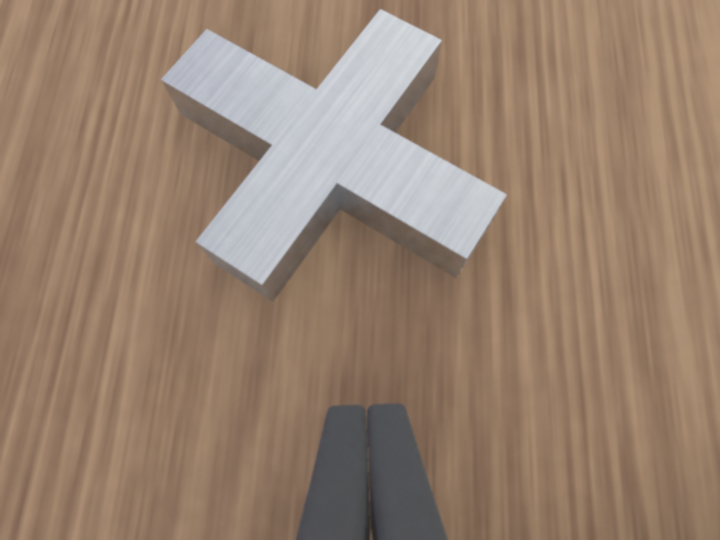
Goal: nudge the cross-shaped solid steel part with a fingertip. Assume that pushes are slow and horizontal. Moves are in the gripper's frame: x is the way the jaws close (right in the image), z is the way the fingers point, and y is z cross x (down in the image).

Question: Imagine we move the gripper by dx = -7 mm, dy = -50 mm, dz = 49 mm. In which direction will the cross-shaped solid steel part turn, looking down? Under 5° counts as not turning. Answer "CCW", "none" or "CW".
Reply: none
